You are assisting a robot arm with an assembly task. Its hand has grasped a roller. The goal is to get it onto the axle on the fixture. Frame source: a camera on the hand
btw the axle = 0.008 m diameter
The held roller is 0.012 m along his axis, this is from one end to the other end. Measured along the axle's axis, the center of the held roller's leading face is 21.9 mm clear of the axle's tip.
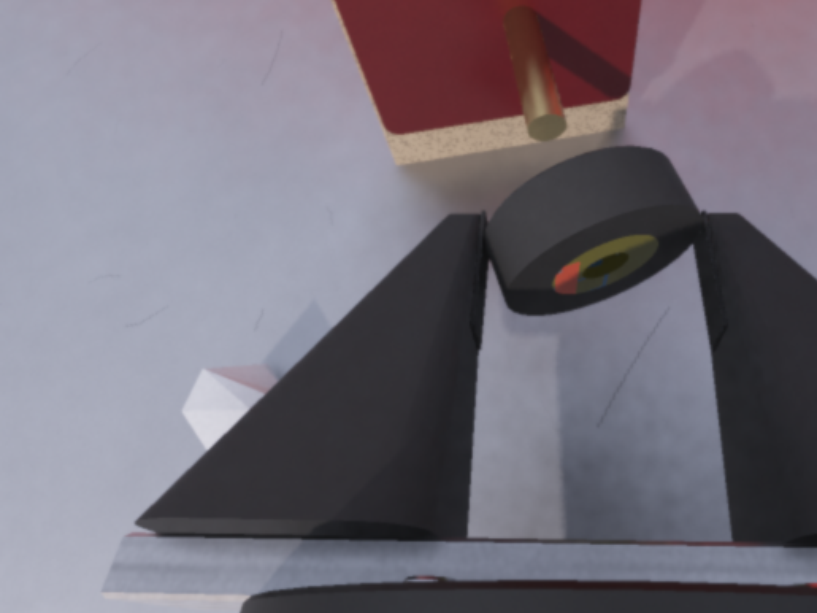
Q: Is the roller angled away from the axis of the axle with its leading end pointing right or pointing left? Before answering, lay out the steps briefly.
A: Leading end at [578, 207]
10 mm back along its center line: [601, 257]
If it were straight, that would be at [591, 257]
The difference has a component of 9.7 px right
At about 6.07 px/mm, that's 9.7 / 6.07 = 1.6 mm
Its rear end leans asin(1.6 / 10) = 9° that way, so its leading end points left
Answer: Left

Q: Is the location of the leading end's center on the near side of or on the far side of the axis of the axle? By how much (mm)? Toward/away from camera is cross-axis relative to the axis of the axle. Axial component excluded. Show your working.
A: Leading end at [578, 207], axle at [547, 128]
Gap along the axis ≈ 21.9 mm
Pushed straight on, it lands at [554, 115]
Its miss has a component of 10.7 px to the near side
Scale that way ≈ 3.34 px/mm
Offset = 10.7 / 3.34 = 3.2 mm
Answer: Near side, 3.2 mm

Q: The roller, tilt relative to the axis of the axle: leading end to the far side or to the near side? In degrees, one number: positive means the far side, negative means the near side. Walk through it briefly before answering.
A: If it were straight, the roller would be seen about 58° from end-on
It's seen about 64° from end-on
Its rear end leans 64 - 58 = 6° to the far side, so its leading end points to the near side
Answer: -6
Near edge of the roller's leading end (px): [568, 155]
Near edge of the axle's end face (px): [543, 115]
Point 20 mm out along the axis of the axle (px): [567, 210]
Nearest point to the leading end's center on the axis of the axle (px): [569, 219]
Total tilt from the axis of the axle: 11°
